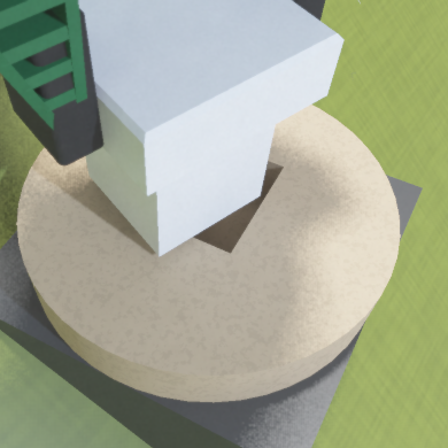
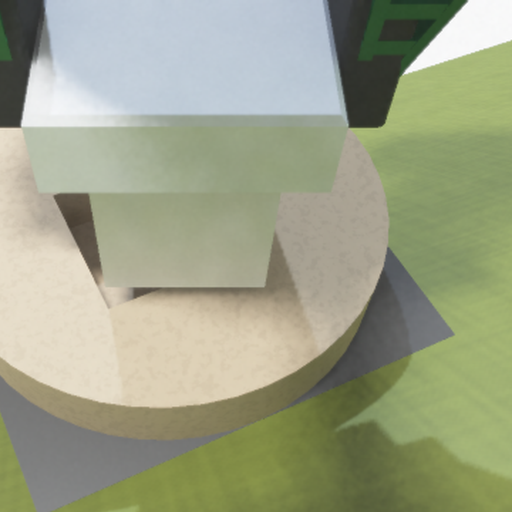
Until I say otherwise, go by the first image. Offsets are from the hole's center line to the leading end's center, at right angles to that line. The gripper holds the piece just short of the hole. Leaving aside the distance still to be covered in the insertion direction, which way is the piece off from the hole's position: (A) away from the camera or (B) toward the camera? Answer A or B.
B
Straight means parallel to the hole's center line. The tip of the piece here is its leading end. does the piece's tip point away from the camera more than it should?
yes
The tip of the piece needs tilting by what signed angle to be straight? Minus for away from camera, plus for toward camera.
+2°
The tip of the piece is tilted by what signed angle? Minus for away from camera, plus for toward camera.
-2°
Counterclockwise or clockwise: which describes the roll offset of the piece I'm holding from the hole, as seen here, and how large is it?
Clockwise, 25°.
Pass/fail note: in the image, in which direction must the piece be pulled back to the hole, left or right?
Right
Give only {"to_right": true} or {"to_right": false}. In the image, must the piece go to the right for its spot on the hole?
{"to_right": true}
